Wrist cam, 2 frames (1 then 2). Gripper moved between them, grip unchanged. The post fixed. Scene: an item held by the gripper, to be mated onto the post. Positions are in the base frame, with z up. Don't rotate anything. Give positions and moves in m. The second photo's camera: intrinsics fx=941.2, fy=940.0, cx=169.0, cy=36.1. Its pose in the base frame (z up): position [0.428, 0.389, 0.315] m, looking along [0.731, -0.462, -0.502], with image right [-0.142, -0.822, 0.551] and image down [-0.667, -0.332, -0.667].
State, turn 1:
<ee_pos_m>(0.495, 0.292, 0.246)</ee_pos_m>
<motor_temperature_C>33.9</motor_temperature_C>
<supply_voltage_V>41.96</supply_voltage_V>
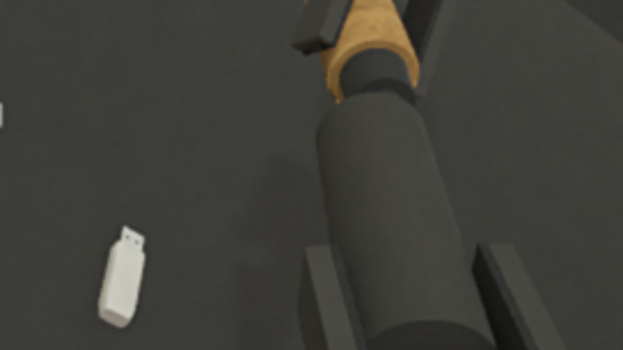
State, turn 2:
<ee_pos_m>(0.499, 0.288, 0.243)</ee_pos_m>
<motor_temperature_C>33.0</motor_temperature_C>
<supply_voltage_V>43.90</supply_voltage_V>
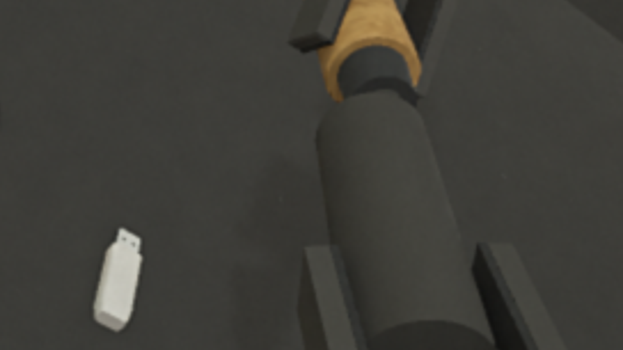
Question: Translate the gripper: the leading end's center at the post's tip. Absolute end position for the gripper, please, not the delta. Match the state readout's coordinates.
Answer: (0.508, 0.277, 0.241)
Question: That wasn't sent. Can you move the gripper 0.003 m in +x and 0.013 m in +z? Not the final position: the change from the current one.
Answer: (0.003, 0.000, 0.013)
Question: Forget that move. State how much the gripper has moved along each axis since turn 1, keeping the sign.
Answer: (0.004, -0.004, -0.003)
